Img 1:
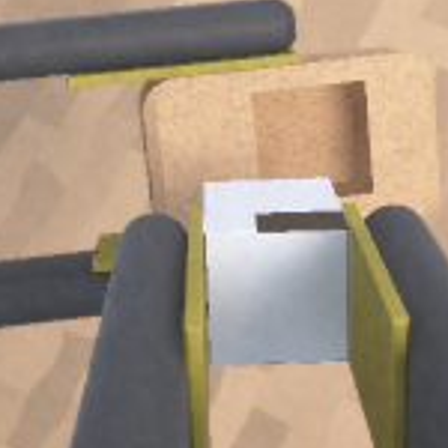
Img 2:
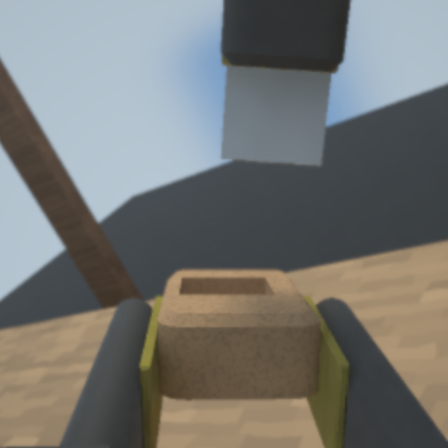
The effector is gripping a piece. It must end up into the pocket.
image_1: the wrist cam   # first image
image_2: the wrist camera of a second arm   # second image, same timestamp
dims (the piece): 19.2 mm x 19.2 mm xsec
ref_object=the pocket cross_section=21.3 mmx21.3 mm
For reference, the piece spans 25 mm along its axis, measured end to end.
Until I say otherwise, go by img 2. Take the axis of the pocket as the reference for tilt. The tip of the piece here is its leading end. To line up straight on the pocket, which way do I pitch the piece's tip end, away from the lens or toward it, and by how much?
Toward the lens, 7°

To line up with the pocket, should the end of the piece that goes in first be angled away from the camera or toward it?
toward

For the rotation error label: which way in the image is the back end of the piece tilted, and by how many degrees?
Right, 4°

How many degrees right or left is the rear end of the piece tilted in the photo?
4° right.

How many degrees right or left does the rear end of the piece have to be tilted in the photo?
4° left.

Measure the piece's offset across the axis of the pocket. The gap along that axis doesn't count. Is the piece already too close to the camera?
Yes

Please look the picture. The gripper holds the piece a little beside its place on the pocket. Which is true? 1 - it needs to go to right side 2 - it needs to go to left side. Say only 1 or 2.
2
